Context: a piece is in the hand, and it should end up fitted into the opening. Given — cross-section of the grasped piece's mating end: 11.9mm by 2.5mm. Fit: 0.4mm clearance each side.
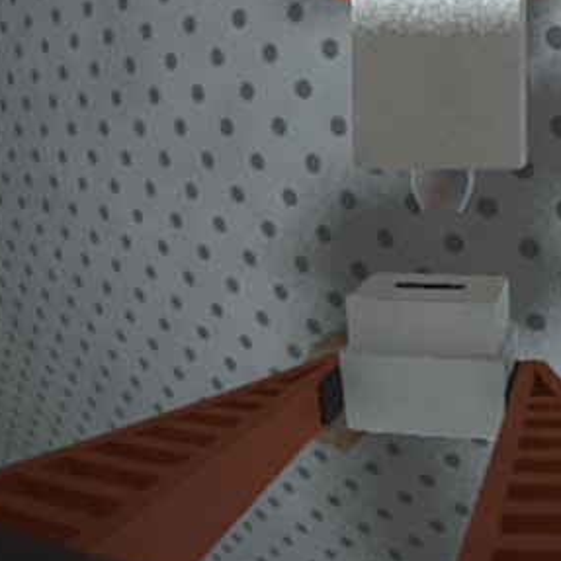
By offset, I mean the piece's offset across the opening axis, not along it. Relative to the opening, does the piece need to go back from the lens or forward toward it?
Forward toward the lens, 11.4 mm.

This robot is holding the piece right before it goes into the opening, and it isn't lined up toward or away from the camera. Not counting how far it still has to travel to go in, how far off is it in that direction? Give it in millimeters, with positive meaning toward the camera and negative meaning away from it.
-11.4 mm

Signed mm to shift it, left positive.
2.9 mm

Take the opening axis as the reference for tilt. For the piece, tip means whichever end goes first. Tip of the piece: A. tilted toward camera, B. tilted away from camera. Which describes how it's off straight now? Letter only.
A
